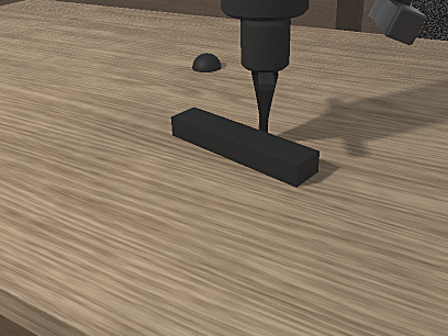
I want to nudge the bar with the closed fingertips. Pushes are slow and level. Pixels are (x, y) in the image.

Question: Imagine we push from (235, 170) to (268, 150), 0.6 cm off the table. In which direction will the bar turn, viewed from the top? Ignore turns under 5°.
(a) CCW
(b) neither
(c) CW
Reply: a
